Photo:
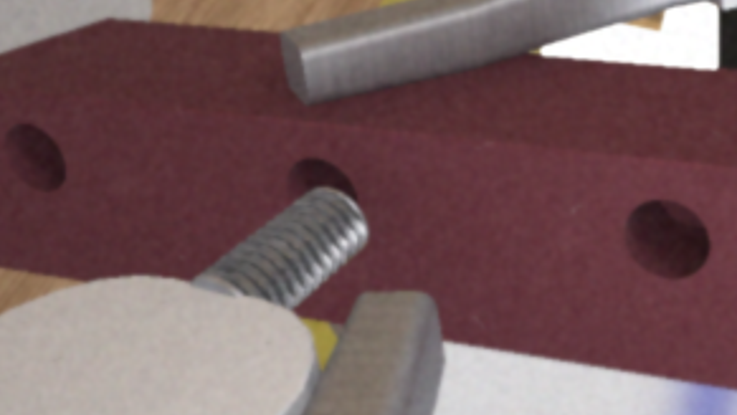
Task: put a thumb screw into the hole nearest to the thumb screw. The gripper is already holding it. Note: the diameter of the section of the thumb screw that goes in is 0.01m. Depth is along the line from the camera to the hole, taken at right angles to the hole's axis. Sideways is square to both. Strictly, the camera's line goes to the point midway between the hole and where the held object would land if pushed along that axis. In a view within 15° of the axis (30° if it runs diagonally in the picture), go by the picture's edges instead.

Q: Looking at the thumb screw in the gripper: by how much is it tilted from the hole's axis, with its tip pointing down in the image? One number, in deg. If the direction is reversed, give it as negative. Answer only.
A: -2
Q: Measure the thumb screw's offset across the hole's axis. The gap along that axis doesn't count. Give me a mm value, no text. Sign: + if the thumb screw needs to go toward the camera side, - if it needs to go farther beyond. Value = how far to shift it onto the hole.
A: -5
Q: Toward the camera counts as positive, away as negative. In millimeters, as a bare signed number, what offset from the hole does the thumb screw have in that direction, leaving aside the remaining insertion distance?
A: 5
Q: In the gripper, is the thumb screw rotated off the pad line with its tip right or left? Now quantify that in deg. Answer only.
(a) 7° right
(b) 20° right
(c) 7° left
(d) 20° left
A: b
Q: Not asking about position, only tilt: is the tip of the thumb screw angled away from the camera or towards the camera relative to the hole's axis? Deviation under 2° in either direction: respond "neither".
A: Towards
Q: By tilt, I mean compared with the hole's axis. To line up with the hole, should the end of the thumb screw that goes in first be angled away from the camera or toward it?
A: away
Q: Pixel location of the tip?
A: [337, 218]
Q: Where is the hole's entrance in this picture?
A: [321, 195]
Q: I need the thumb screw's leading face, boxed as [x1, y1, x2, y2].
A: [306, 186, 369, 250]
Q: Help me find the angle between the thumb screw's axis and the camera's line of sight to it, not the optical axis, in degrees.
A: 53
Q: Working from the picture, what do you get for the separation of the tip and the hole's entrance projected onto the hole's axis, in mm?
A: 6
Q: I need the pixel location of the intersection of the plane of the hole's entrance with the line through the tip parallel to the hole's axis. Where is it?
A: [363, 198]
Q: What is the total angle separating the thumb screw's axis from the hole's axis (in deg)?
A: 8
